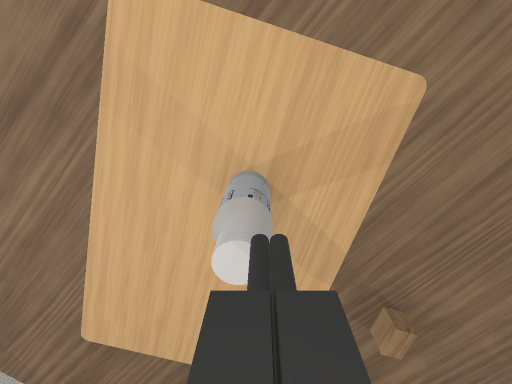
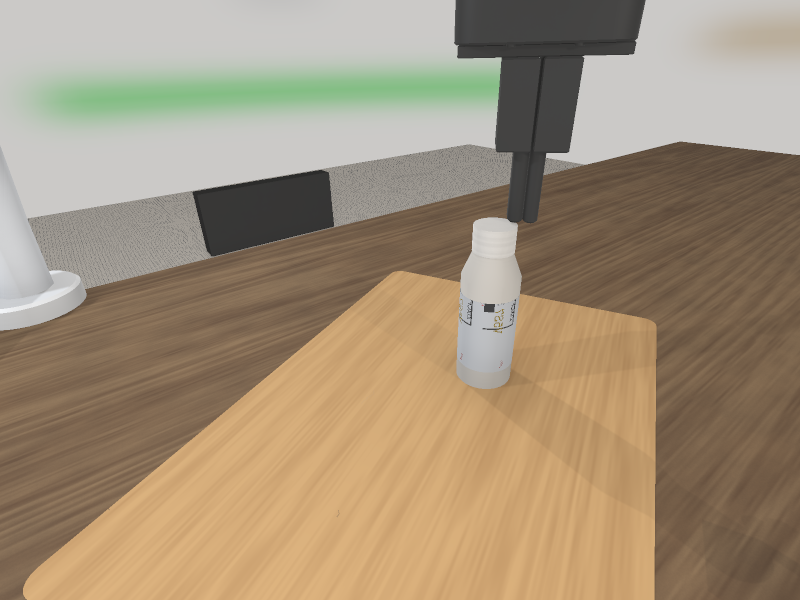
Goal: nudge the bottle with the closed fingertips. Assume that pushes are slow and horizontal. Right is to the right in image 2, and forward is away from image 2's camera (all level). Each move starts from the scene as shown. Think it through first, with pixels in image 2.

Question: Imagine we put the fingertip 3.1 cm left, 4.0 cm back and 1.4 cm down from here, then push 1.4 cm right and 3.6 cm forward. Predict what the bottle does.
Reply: Center of mass: [487, 312]
Path: [482, 264] to [494, 241]
The push is 10.4 cm up, and the edge of the base is 2.0 cm past the center of mass.
Tipping takes table friction over about 0.2, and most tables have more.
Answer: It starts to tip over.

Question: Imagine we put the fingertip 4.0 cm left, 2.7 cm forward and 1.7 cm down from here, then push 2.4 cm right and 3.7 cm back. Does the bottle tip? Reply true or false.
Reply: Center of mass: [487, 312]
Path: [454, 230] to [497, 249]
The push is 10.2 cm up, and the edge of the base is 2.0 cm past the center of mass.
Tipping takes table friction over about 0.2, and most tables have more.
Answer: true

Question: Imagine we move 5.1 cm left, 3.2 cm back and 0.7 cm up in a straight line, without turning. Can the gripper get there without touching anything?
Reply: Path of the gripper's tip: [521, 218] to [448, 226]
Height above the table: 11.9 cm to 12.6 cm
Nothing is in the way.
Answer: Yes
